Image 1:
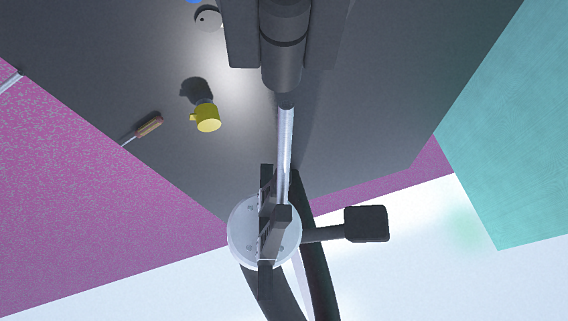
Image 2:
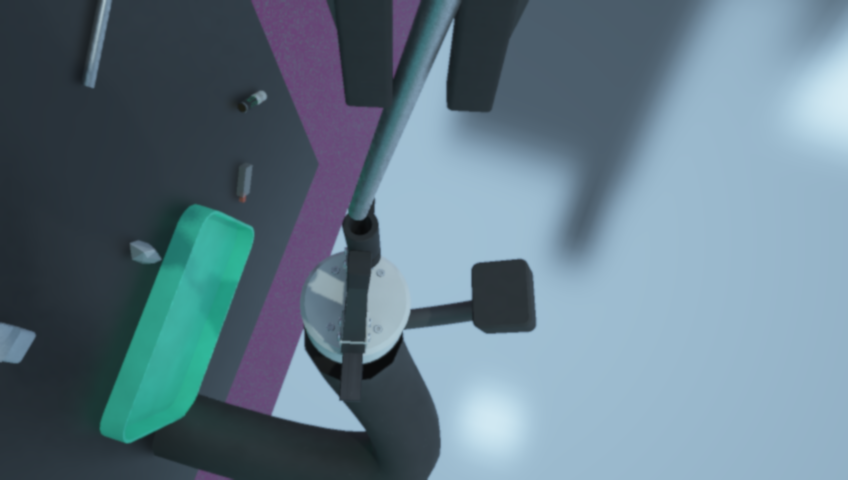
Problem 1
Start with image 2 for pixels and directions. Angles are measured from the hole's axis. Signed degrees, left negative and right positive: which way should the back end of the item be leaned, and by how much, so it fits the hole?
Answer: -13°
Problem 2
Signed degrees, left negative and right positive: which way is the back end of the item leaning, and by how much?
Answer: +13°
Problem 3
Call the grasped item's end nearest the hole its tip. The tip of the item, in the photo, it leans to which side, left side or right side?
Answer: left
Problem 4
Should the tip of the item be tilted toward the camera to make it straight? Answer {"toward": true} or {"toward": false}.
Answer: {"toward": true}
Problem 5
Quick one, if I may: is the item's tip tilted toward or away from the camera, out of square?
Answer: Away
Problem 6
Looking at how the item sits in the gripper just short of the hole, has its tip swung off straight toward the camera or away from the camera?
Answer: Its tip has swung 3° away from the camera.
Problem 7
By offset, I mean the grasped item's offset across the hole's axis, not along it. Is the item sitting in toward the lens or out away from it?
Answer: in
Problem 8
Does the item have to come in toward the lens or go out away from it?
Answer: out
